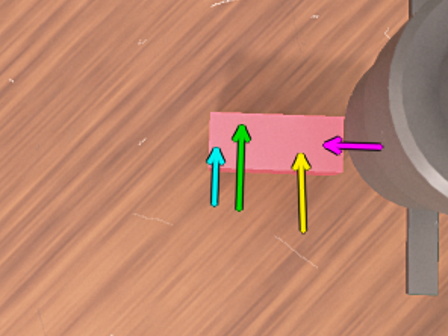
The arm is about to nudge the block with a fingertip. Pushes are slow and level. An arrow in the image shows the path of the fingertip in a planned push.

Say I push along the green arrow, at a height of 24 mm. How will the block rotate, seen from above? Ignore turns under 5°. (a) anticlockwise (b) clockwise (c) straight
b
